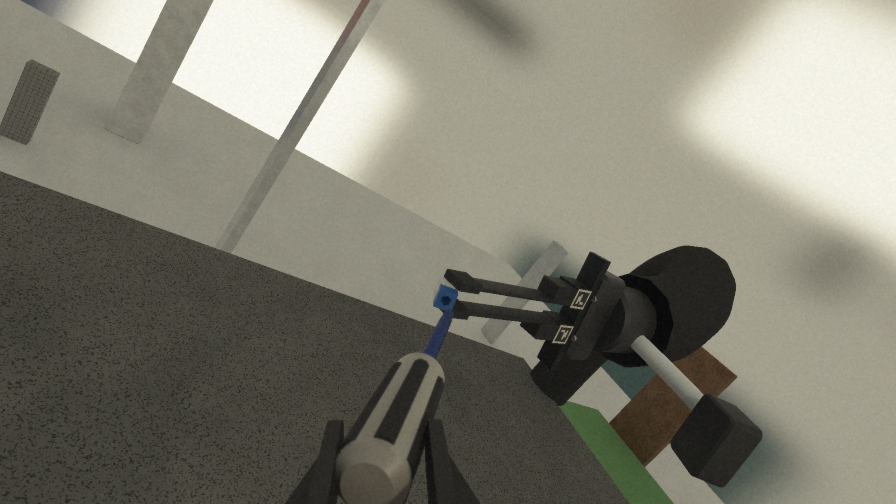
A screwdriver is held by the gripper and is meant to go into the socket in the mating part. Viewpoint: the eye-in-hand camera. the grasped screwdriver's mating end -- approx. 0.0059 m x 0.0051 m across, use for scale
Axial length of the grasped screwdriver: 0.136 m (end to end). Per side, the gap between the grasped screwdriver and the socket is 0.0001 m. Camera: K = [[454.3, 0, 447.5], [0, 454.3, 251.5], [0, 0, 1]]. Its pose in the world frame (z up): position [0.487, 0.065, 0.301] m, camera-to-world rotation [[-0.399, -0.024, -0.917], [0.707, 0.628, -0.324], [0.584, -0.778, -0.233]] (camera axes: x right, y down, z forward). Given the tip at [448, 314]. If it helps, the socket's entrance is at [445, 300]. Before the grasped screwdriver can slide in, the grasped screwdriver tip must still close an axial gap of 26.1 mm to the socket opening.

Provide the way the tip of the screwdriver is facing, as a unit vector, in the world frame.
[-0.95, -0.32, -0.03]

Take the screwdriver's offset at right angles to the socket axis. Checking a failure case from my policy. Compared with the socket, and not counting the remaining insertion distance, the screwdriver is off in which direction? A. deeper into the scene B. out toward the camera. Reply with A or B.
B

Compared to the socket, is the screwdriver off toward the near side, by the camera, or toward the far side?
Toward the near side, 3 mm.
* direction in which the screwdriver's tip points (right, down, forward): [0.14, -0.15, 0.98]

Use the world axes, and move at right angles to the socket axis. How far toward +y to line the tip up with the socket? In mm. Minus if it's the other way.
+1
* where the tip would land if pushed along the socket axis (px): [447, 296]
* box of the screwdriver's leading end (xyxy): [443, 309, 454, 319]
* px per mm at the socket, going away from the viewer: 1.6
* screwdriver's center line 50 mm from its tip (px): [432, 349]

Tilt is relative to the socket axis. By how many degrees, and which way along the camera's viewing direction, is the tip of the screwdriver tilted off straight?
7° away from the camera

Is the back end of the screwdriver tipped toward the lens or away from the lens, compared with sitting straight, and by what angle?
Toward the lens, 7°

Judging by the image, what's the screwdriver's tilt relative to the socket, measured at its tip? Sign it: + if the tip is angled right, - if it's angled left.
9°

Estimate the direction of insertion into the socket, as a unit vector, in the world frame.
[-0.87, -0.49, -0.03]
